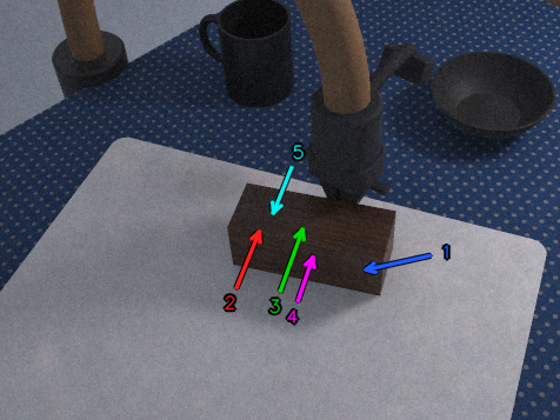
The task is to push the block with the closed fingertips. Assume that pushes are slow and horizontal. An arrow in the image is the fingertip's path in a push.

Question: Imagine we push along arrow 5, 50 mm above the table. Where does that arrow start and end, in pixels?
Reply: From (291, 167) to (273, 212)

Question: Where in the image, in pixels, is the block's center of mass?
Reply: (312, 238)

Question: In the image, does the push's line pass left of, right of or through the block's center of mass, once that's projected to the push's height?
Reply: Left of it

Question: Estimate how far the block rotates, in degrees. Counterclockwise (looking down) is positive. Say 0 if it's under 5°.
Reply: 23
